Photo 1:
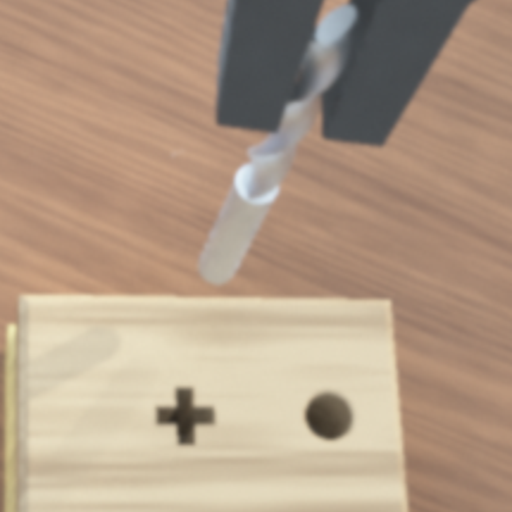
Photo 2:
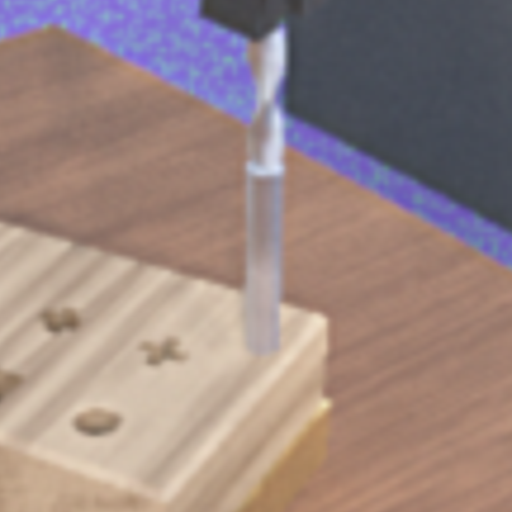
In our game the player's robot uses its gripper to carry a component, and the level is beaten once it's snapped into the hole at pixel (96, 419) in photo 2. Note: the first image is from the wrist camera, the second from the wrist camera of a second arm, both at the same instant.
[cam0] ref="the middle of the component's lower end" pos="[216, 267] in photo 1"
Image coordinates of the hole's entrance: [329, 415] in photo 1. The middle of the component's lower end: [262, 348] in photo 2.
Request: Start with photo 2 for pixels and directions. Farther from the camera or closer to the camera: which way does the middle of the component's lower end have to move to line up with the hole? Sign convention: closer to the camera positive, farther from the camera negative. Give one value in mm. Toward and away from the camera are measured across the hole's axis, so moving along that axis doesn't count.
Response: 7

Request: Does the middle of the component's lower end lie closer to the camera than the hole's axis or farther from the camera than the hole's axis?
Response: Farther
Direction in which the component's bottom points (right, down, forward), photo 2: [0.05, 0.82, 0.58]
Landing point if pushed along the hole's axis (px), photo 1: [205, 289]
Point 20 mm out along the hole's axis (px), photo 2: [93, 326]
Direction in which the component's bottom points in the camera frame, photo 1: [-0.12, 0.28, 0.95]

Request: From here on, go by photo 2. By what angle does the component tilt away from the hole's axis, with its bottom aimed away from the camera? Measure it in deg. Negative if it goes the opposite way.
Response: -1

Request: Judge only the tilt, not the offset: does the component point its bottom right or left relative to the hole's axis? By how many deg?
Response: Right, 1°

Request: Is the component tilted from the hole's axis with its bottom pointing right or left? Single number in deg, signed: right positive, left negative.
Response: 1
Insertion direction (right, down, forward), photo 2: [0.03, 0.81, 0.59]
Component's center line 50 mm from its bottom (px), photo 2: [265, 93]
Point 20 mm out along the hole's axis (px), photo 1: [359, 384]
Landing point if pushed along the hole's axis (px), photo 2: [260, 397]

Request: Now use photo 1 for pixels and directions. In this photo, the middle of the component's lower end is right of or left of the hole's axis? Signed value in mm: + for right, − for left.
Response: -21
